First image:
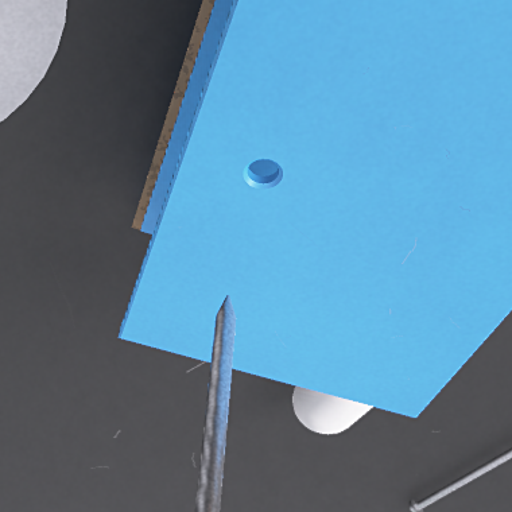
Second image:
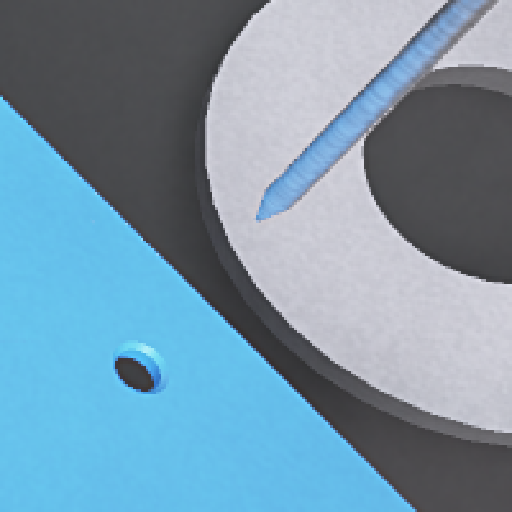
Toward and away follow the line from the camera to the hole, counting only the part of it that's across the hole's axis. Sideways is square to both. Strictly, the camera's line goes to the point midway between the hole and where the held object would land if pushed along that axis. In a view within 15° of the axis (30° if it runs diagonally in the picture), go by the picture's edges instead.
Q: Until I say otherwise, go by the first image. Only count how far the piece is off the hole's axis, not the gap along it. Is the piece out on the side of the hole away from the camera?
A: Yes
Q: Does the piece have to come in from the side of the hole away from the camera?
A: Yes
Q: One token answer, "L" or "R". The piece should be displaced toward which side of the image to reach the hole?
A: R
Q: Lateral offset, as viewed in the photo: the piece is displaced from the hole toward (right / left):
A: Left
